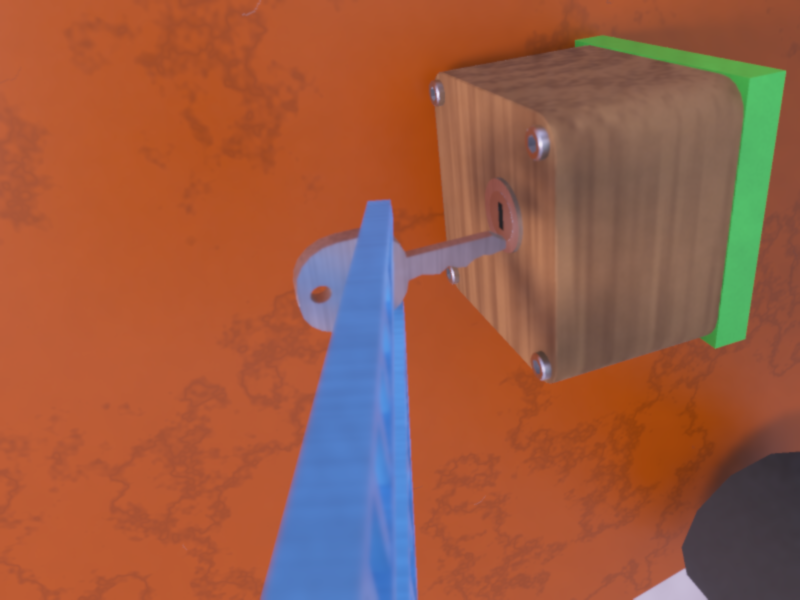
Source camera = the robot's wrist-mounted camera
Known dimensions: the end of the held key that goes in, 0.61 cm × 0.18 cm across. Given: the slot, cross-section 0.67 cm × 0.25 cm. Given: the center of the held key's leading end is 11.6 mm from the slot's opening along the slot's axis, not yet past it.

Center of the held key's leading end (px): (503, 242)
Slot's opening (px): (500, 216)
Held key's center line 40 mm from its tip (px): (302, 294)
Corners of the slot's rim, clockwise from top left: (497, 201), (502, 204), (503, 231), (499, 227)
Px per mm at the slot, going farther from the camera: 1.7
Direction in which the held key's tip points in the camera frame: [0.94, -0.25, 0.23]
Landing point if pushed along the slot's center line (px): (557, 228)
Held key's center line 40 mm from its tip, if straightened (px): (302, 293)

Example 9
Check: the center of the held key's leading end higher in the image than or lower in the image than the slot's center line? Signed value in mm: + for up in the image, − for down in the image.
-5.5

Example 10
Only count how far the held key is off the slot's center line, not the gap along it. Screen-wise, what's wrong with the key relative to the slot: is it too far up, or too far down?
It's too far down on the screen.

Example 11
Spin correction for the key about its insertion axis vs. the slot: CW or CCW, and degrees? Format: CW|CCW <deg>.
CCW 13.1

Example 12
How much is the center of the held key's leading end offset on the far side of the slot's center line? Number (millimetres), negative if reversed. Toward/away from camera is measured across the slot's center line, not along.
-26.2

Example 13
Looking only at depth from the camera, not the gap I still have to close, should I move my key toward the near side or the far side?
Toward the far side.
